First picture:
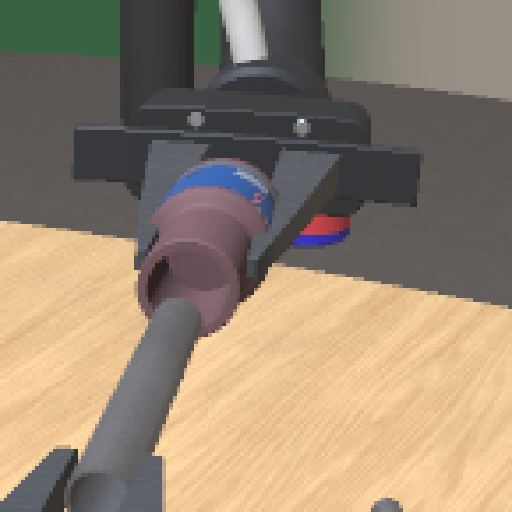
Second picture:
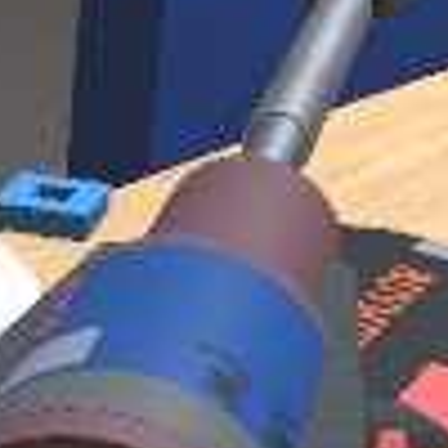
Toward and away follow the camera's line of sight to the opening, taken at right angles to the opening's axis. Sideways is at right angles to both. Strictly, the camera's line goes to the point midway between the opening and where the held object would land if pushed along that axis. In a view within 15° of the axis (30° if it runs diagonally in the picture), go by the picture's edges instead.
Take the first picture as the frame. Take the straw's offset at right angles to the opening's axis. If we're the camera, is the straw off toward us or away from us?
toward us
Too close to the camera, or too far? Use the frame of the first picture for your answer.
Too close.
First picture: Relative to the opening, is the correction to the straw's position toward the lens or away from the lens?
Away from the lens
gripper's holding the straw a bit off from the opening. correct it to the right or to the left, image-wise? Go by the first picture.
to the left
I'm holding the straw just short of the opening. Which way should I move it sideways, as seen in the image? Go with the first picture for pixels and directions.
Left.
